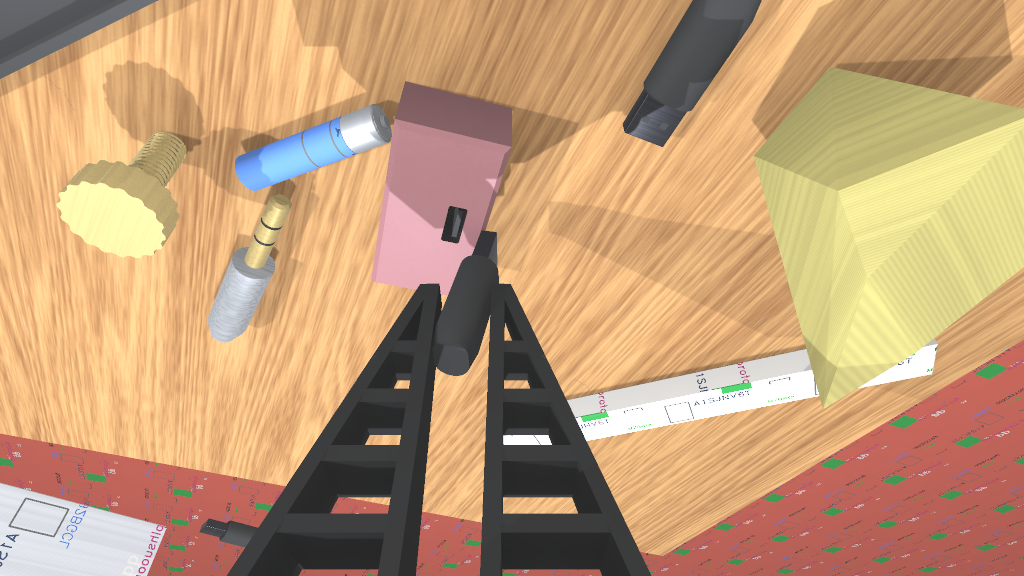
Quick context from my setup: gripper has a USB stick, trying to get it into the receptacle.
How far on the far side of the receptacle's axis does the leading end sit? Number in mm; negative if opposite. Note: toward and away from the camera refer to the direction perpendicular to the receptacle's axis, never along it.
6.4
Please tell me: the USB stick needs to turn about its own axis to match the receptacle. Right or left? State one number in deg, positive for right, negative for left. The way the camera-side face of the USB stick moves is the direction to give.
15
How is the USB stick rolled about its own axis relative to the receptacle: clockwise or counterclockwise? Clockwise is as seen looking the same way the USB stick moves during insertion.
counterclockwise
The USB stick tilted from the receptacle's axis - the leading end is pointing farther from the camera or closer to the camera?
farther
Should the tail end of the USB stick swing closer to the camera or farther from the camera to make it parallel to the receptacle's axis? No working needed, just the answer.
farther
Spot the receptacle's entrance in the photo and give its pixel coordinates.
(453,225)
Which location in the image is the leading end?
(489,247)
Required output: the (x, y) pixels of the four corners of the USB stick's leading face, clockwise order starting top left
(481,229), (497,231), (497,265), (482,263)
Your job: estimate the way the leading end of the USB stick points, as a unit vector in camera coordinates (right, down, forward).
[0.18, -0.65, 0.73]
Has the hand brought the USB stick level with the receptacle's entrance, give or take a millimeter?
yes
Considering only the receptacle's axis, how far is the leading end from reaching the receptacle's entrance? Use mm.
0.9 mm
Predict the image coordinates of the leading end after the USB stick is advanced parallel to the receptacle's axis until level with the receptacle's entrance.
(489,245)
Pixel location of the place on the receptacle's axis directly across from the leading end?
(453,227)
